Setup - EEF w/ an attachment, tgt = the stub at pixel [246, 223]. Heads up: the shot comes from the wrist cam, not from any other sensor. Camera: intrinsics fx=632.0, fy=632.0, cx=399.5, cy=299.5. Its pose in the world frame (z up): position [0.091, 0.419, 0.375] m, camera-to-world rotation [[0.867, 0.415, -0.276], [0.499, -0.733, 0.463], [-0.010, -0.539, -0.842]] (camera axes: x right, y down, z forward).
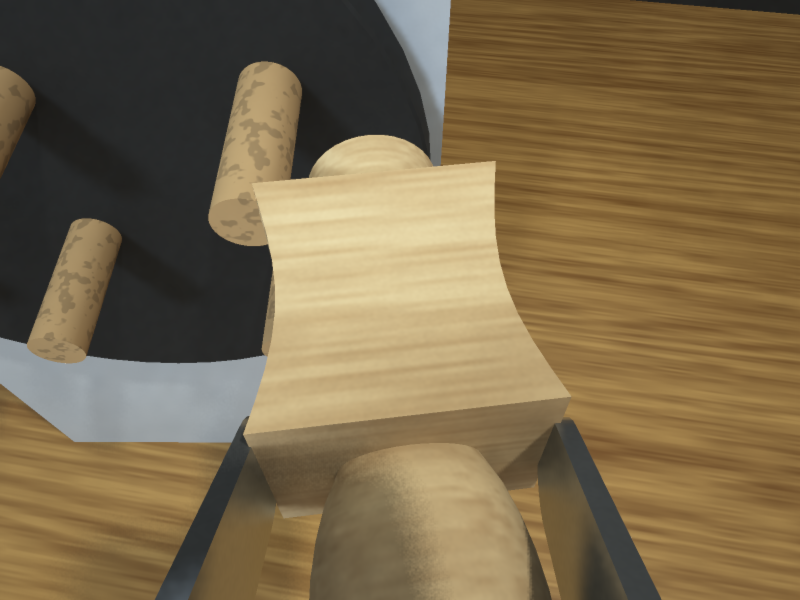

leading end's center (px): (372, 186)
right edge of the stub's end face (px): (283, 228)
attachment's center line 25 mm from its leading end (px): (387, 297)
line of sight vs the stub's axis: 51.9 degrees
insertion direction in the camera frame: [0.01, -0.84, 0.54]
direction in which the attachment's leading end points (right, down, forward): [-0.12, -0.79, 0.60]
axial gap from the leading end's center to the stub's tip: 1.8 mm
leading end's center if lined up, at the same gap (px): (245, 230)
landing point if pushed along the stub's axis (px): (372, 178)
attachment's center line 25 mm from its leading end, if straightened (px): (367, 305)
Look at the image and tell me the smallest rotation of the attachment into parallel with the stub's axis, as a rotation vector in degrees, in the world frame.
[4, 2, -7]
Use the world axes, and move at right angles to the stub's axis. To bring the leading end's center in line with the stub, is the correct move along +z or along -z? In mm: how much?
-z, 12.5 mm
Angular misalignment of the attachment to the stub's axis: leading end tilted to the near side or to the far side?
far side
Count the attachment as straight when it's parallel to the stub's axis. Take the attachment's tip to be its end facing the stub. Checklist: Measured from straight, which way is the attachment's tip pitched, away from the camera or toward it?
The tip is pitched 6.2° away from the camera.
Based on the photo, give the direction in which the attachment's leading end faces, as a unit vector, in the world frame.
[-0.60, 0.80, -0.08]
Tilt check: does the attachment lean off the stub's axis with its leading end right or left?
left
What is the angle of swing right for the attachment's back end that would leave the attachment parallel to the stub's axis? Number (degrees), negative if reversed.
-6.1
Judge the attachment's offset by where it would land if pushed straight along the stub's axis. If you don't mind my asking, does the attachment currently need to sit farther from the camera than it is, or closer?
farther
